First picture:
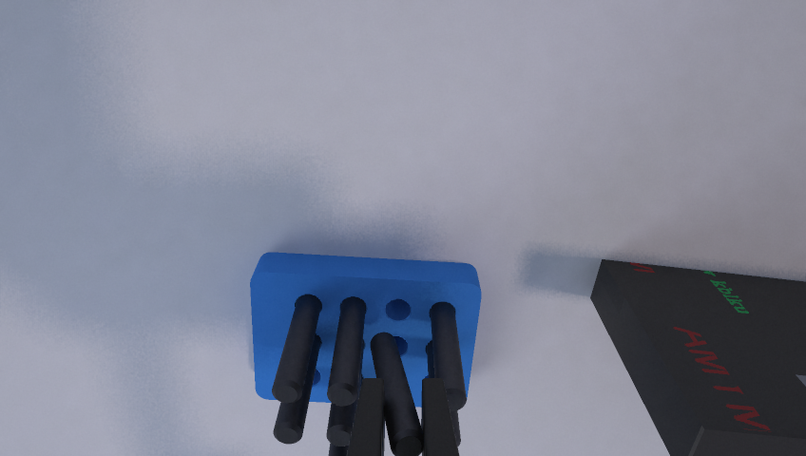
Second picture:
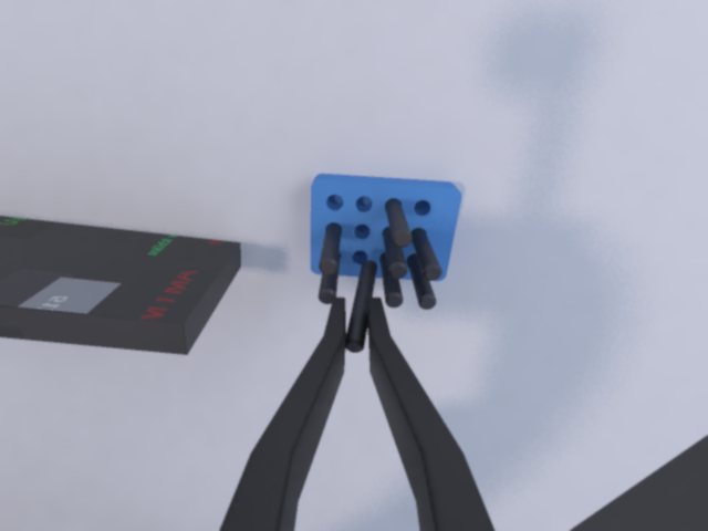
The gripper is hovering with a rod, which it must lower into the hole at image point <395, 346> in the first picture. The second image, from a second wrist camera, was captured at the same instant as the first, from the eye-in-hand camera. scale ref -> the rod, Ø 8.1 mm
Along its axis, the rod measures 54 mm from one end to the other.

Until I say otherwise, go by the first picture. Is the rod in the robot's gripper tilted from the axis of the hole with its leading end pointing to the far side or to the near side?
Far side
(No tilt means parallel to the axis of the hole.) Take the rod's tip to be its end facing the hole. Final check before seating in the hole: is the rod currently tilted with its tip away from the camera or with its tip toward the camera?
It is tilted with its tip 11° away from the camera.
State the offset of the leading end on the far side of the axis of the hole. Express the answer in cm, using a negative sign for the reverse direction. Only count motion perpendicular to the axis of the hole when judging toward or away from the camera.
-1.20
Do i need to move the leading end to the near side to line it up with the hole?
No
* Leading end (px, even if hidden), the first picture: (382, 342)
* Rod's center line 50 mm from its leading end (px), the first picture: (406, 436)
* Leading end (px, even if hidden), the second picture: (369, 265)
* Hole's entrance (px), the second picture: (362, 232)
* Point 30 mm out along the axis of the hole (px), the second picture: (362, 256)
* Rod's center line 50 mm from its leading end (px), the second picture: (355, 339)
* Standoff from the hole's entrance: 1.40 cm
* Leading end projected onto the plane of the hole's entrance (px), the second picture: (368, 253)
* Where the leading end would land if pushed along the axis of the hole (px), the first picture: (383, 317)
